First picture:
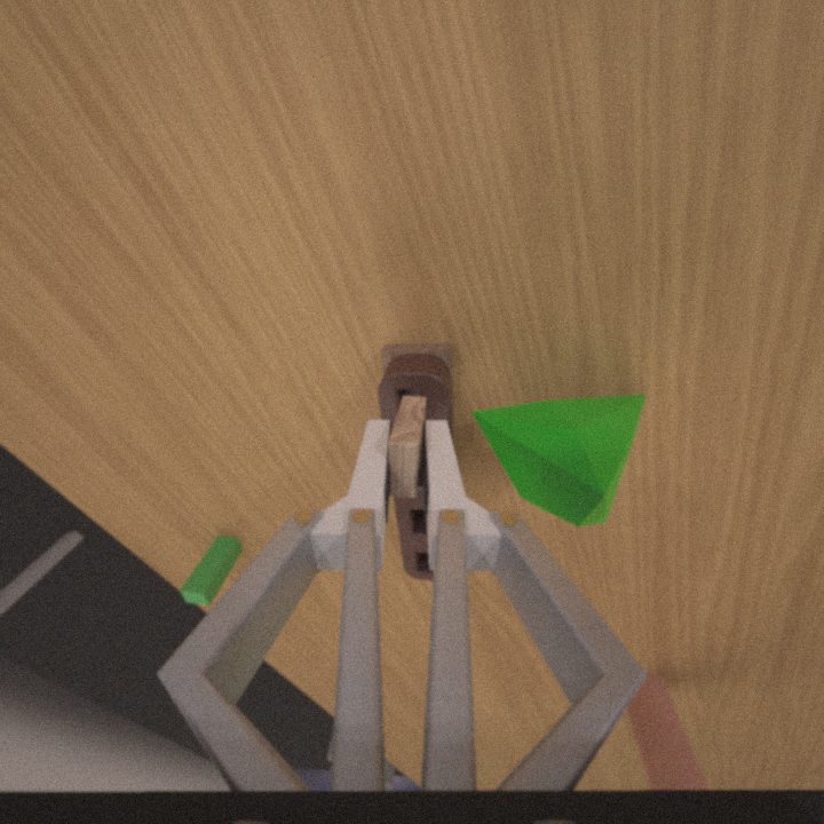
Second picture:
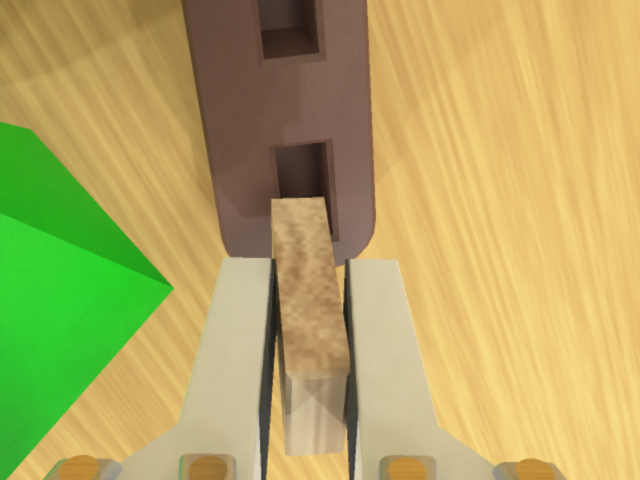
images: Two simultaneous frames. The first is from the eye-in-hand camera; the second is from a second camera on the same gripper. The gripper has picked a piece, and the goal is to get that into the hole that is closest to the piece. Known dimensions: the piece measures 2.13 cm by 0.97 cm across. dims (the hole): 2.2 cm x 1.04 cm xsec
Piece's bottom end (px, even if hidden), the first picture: (413, 418)
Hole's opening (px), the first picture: (410, 410)
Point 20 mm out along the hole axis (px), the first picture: (404, 436)
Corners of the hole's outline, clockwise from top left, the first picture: (396, 390), (419, 390), (422, 429), (401, 429)
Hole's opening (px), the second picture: (305, 195)
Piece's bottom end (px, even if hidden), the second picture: (296, 238)
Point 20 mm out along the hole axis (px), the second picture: (318, 247)
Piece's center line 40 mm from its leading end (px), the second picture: (315, 406)
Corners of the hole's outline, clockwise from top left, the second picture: (274, 150), (326, 144), (334, 237), (285, 243)
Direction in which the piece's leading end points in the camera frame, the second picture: [-0.10, -0.66, 0.74]
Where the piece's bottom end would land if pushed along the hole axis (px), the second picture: (291, 210)
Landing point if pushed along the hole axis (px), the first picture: (416, 405)

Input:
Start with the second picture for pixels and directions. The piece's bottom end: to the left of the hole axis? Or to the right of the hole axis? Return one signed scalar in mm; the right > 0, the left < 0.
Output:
-3.6

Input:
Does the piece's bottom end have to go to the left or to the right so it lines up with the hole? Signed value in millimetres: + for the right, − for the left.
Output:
3.6

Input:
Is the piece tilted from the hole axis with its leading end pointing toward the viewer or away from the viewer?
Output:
Toward

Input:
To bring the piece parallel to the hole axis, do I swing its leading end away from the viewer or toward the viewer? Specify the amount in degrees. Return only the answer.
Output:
Away, 9 deg

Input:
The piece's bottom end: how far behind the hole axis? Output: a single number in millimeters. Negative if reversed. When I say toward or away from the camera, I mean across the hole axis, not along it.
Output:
2.8

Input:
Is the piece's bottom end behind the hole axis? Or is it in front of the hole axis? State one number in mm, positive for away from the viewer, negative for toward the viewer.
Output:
2.8

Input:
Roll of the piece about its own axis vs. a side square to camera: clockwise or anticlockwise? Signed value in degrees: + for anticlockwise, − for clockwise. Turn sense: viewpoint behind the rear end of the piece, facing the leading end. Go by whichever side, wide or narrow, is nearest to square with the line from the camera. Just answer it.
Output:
-6

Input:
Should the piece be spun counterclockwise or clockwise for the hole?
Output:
Counterclockwise

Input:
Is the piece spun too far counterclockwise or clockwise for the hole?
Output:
Clockwise

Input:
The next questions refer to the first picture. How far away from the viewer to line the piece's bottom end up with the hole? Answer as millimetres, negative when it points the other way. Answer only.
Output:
3.9

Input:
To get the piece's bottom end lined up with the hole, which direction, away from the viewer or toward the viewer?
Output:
Away
